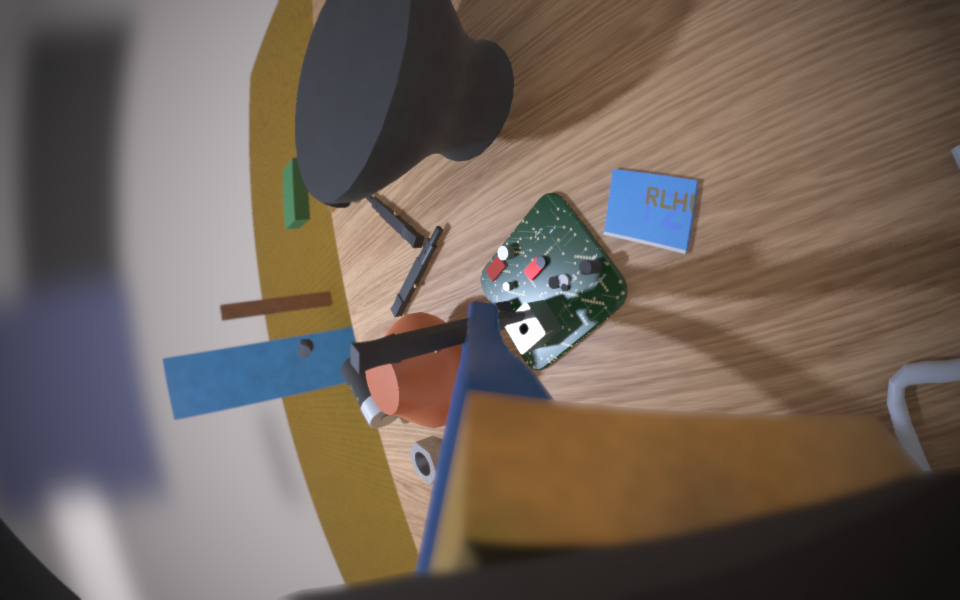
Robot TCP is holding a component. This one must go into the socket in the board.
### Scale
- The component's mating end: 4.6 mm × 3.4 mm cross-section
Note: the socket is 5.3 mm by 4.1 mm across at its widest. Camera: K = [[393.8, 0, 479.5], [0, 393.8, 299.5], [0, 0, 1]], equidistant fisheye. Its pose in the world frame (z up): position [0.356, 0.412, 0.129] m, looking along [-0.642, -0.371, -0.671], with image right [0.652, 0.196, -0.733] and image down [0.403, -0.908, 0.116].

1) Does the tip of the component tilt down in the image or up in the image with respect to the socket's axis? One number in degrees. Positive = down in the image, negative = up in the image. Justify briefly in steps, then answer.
Tip at (521, 315)
50 mm back along its center line: (412, 343)
If it were straight, that would be at (414, 338)
The difference has a component of 4.4 px down in the image
At about 3.21 px/mm, that's 4.4 / 3.21 = 1.4 mm
Its back end leans asin(1.4 / 50) = 2° that way, so its tip points up in the image
=> -2
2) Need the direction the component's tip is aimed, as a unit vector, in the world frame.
[0.01, 0.04, -1.00]
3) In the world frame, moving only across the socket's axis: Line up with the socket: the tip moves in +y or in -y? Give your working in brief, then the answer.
Move down in the image ≈ 5.2 mm, along [0.59, -0.81, 0.00]
Move away from the camera ≈ 0.8 mm, along [-0.81, -0.59, 0.00]
y: 5.2 × -0.81 + 0.8 × -0.59 = -4.7 mm
=> -y
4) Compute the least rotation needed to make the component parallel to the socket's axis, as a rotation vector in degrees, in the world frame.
[-2, 1, 0]
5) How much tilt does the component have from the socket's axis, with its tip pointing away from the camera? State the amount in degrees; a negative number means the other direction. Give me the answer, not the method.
-2
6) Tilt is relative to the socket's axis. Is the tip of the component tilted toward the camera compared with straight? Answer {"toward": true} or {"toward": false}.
{"toward": true}
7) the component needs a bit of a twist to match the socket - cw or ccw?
cw
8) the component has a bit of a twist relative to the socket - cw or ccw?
ccw
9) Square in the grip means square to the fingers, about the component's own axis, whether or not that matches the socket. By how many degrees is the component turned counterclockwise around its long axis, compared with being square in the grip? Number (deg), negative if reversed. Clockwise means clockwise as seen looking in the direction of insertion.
0
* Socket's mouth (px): (523, 328)
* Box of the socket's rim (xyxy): [519, 323, 528, 334]
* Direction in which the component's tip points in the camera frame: [0.75, -0.15, 0.65]
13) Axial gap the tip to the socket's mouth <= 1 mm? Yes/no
Yes
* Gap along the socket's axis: 0.2 mm
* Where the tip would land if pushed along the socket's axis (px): (522, 315)
